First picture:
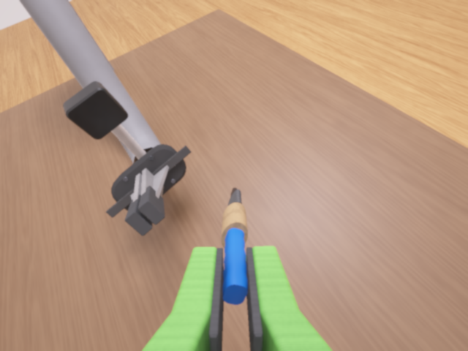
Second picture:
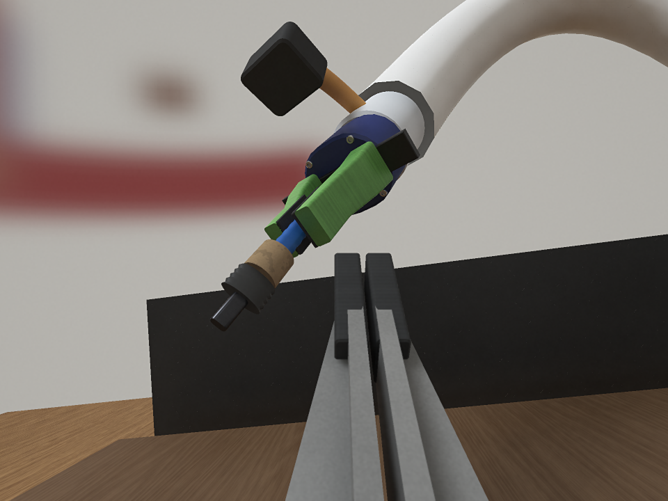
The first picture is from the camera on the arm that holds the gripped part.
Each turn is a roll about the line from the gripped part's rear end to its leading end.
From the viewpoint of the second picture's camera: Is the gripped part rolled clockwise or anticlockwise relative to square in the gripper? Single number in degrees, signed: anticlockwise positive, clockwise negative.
17
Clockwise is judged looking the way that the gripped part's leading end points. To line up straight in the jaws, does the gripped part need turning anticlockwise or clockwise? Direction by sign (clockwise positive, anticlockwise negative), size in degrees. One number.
-17
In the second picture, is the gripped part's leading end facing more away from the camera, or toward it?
Toward
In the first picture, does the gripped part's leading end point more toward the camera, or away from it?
Away
